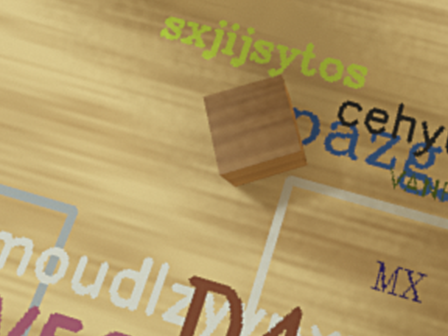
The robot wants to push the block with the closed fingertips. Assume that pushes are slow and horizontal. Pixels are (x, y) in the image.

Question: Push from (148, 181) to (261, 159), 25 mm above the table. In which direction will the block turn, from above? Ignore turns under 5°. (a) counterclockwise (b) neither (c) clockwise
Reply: a
